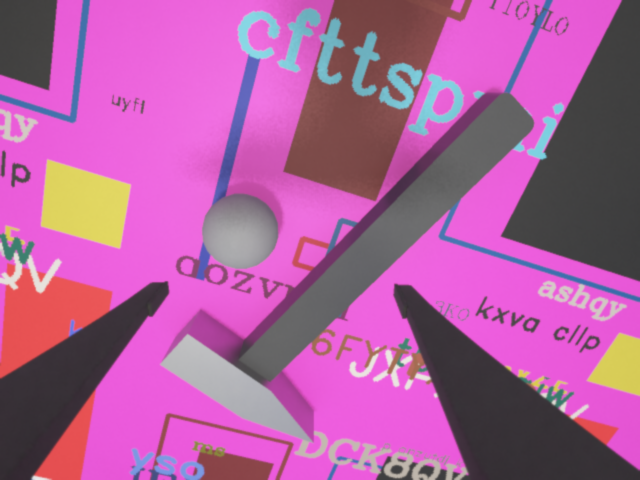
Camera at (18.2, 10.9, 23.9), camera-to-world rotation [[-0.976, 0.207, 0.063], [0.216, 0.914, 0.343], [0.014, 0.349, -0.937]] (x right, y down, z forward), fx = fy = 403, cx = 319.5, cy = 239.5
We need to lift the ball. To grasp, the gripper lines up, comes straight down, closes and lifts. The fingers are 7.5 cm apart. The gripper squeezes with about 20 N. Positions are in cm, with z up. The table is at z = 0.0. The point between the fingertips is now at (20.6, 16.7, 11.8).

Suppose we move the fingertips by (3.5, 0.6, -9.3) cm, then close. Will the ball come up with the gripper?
Yes

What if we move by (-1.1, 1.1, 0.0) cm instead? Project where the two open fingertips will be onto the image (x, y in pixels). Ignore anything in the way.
(210, 309) and (429, 311)

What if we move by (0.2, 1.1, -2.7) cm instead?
(196, 281) and (381, 283)

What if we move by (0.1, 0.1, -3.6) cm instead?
(196, 250) and (374, 252)

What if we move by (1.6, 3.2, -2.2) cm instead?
(176, 337) and (357, 338)

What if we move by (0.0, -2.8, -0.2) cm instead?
(140, 204) and (378, 208)

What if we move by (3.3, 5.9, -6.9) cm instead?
(191, 334) and (328, 335)

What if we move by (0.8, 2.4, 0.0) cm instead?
(170, 351) and (381, 352)

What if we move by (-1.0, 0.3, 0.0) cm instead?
(201, 289) and (425, 292)
